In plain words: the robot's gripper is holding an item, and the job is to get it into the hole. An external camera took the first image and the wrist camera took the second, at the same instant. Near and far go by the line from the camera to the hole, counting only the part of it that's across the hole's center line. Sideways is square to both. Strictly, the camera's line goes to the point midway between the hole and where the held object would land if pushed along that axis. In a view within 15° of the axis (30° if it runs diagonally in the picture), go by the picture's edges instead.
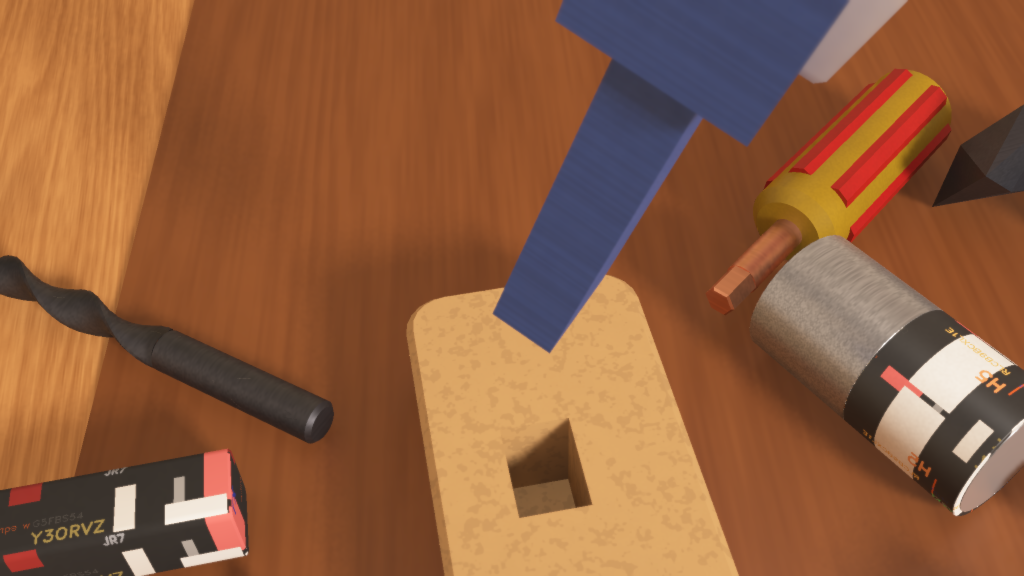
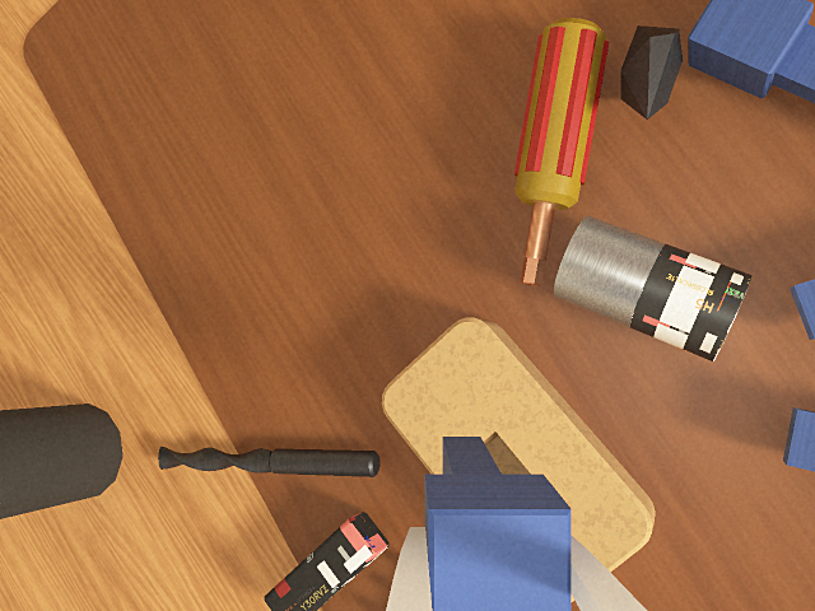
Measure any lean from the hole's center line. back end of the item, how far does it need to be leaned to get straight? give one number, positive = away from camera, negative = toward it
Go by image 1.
+14°

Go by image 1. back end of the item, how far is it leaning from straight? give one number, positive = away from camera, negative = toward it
-14°

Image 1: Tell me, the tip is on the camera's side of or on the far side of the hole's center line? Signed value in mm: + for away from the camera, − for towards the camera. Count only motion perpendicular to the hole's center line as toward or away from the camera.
6

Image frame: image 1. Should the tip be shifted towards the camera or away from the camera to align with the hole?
towards

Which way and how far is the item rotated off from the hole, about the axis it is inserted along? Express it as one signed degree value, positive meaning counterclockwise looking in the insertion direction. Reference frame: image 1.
-42°

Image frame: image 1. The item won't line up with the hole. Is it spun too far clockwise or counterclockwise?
It's spun 42° too far clockwise.

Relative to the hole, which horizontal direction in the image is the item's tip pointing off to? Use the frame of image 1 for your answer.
Left

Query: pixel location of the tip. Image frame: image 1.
(548, 296)

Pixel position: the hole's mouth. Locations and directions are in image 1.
(544, 466)

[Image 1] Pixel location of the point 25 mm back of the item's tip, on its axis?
(589, 222)

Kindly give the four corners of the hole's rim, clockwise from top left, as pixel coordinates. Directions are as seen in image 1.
(499, 429), (568, 417), (592, 504), (519, 518)

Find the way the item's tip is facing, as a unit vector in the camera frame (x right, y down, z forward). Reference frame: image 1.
[-0.23, 0.47, 0.85]

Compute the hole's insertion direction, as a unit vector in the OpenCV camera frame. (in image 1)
[0.03, 0.68, 0.73]

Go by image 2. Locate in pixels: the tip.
(461, 466)

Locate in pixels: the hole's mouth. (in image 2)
(499, 466)

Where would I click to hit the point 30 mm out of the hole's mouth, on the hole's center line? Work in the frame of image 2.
(479, 478)

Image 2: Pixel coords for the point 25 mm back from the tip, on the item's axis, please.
(467, 484)

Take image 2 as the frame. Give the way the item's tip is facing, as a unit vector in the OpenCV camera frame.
[0.00, 0.00, 1.00]

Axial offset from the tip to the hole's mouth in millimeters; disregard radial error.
45 mm

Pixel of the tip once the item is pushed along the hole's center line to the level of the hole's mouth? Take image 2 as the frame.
(494, 450)

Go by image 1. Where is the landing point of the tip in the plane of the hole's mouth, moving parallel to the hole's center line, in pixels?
(550, 442)
